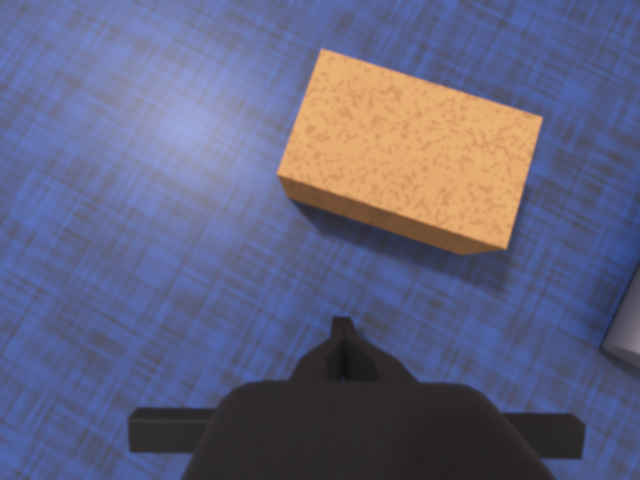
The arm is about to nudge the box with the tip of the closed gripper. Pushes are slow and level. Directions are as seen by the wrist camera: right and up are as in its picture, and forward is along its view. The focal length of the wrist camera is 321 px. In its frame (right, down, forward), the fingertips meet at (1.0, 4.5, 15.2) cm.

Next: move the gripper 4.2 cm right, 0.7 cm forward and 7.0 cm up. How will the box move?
It slides, and turns counterclockwise by about 25° (seen from above).
